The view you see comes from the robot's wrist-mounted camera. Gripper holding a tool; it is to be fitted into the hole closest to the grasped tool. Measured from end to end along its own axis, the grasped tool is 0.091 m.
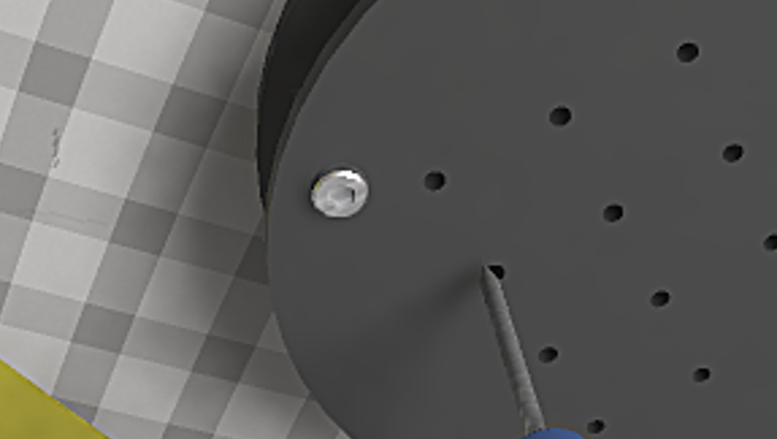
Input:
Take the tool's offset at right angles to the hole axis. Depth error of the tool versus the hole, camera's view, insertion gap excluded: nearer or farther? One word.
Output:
nearer
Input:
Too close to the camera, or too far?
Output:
Too close.
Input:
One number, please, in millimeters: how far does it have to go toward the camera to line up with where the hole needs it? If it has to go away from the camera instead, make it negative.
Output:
-1.8 mm
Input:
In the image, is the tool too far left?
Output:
Yes
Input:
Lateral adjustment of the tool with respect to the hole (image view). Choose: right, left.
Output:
Right
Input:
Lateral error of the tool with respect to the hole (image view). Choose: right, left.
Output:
Left
